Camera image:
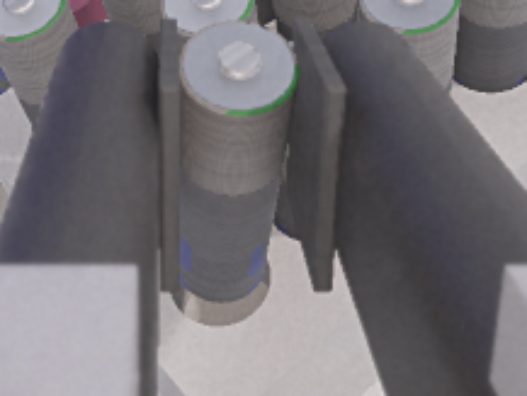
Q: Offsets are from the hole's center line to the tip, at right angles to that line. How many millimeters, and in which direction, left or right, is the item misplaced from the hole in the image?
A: 1 mm, right

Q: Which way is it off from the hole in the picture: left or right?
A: Right

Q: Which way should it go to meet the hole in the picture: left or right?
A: Left

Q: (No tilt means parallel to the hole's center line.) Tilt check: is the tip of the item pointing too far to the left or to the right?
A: left

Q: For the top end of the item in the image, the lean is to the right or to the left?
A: right
